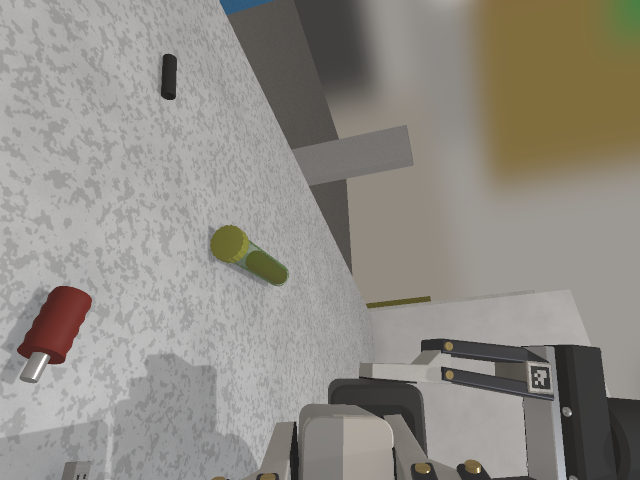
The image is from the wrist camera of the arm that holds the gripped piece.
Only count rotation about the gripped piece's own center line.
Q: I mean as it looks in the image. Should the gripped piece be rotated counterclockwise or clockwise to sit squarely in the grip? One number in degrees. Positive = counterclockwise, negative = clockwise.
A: 6

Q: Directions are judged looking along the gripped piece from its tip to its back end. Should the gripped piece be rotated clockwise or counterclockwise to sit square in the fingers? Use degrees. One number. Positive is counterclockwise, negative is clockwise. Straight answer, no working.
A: -6

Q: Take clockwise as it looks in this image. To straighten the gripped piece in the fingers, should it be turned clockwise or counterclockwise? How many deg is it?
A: 6° counterclockwise
